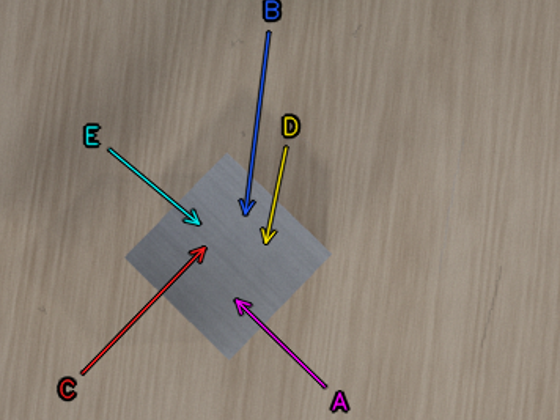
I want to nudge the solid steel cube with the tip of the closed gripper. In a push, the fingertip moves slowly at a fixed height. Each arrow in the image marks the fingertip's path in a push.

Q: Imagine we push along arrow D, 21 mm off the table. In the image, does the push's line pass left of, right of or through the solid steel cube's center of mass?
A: Right of it

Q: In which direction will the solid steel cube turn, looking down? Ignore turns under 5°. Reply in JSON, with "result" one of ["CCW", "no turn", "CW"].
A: {"result": "CW"}
